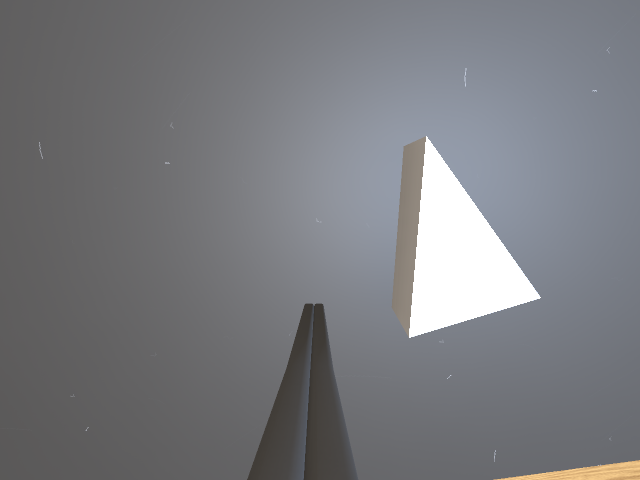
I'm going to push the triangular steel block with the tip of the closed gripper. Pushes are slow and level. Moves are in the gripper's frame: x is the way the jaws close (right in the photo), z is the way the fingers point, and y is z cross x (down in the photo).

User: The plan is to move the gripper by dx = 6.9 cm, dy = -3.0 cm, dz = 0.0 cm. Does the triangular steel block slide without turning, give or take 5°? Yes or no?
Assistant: Yes

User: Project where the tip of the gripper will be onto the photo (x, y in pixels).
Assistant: (464, 248)

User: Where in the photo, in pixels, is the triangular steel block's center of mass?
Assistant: (443, 252)

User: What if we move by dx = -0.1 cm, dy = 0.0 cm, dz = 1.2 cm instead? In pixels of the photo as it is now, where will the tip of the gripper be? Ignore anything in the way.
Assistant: (313, 300)

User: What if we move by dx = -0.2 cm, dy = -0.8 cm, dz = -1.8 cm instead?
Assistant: (309, 307)

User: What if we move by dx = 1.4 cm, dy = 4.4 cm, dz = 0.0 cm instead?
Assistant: (342, 393)

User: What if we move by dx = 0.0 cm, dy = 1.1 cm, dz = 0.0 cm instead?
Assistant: (313, 331)
